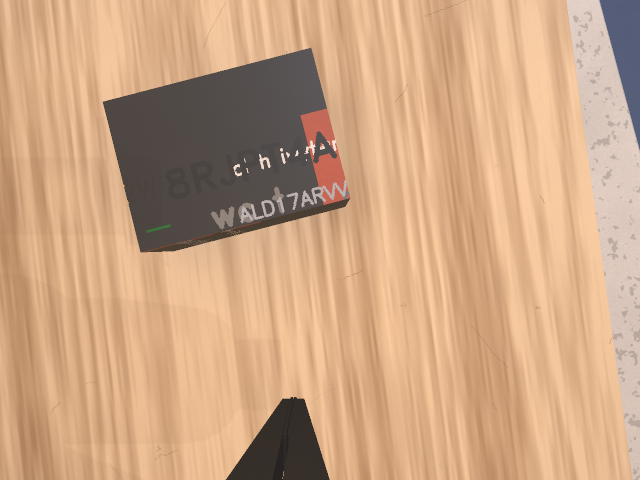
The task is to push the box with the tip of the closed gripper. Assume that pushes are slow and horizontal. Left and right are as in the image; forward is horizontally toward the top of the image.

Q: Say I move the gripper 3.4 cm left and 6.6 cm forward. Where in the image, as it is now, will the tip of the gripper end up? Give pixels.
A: (193, 213)

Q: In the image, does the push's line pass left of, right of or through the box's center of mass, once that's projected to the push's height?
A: Left of it

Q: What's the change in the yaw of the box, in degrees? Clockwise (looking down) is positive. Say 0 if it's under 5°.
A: 17
